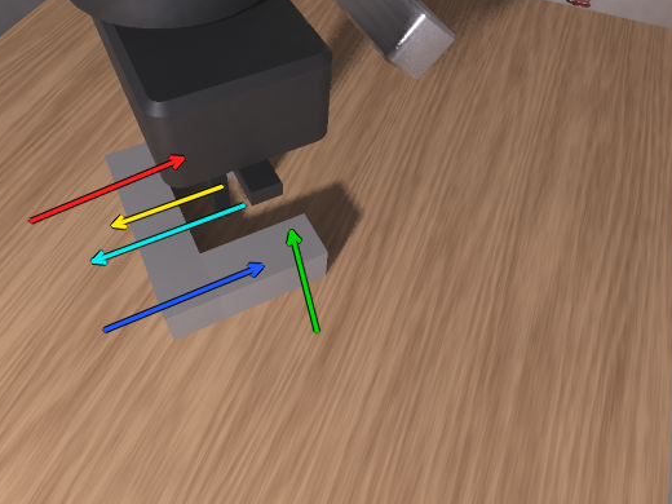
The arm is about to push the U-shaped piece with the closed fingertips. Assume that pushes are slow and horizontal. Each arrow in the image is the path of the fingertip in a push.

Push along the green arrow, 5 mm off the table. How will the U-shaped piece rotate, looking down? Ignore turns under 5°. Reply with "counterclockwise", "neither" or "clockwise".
counterclockwise
